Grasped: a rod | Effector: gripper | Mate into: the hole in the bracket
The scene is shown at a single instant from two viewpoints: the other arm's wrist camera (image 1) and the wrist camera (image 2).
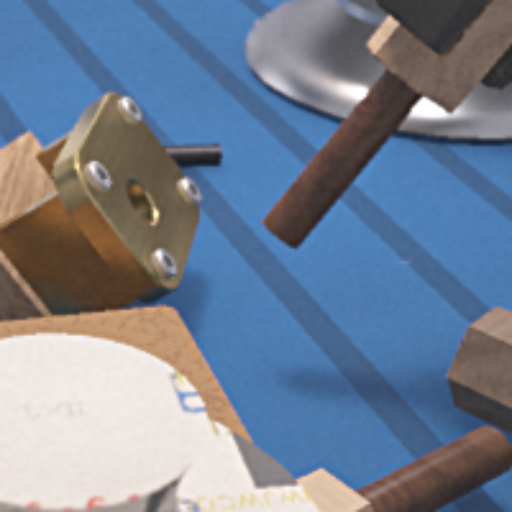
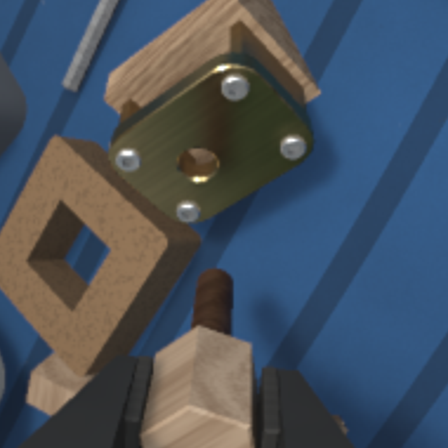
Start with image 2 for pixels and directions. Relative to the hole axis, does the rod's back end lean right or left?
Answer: Left
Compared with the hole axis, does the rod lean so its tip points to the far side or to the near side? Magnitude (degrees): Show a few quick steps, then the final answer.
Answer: If it were straight, the rod would be seen about 48° from end-on
It's seen about 26° from end-on
Its back end leans 48 - 26 = 22° to the near side, so its tip points to the far side
=> Far side, 22°
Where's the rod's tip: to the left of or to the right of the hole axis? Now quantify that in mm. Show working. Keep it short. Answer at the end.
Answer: Tip at (215, 284), hole at (197, 164)
Gap along the axis ≈ 20.1 mm
Pushed straight in, it lands at (216, 219)
Its miss has a component of 21.3 px right
Scale that way ≈ 4.44 px/mm
Offset = 21.3 / 4.44 = 4.8 mm
=> Right, 4.8 mm
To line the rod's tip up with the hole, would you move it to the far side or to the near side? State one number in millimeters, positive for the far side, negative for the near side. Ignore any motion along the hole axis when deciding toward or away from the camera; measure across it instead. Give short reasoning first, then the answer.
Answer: Image 2: tip at (215, 284), hole at (197, 164)
Image 1: tip at (279, 234), hole at (142, 201)
Let g be the gap along the axis, d the offset away from image 2's camera, and s the offset to the right in image 2
s ≈ 4.8 mm
In image 2 it looks 25.3 mm out along the axis: 0.63 g + 0.77 d - 0.02 s = 25.3
In image 1 it looks 17.6 mm out along the axis: 0.92 g - 0.16 d + 0.35 s = 17.6
Solving: g = 20.2 mm, d = 16.5 mm
=> -16.5
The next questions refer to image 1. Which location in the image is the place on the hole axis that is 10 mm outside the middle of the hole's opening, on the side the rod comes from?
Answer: (187, 175)
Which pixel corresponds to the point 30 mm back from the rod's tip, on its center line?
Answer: (392, 98)
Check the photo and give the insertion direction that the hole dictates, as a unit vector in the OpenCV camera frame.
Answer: [-0.78, 0.46, 0.41]
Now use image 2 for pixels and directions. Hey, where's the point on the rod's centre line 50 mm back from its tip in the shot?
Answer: (202, 426)
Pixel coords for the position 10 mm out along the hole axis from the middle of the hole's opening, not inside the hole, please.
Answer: (195, 195)
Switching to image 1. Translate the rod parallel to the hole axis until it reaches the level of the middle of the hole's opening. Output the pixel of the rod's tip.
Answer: (185, 286)
